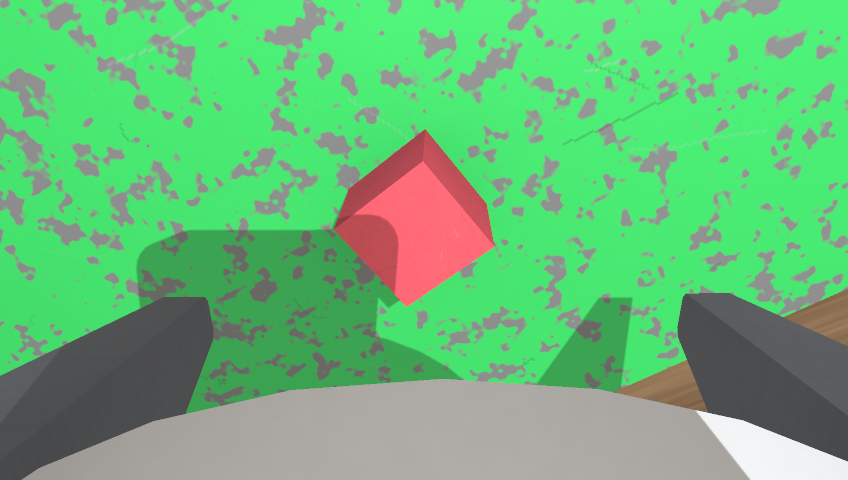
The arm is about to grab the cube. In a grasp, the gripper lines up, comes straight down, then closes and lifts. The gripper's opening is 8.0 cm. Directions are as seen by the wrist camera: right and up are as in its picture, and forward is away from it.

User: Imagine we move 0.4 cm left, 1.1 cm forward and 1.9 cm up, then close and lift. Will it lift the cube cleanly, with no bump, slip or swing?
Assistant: Yes

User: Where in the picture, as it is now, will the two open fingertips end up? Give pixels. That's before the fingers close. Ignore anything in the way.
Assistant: [208, 208] and [632, 203]

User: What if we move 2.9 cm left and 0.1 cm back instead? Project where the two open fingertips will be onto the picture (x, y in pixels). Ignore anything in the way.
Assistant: [39, 316] and [508, 313]
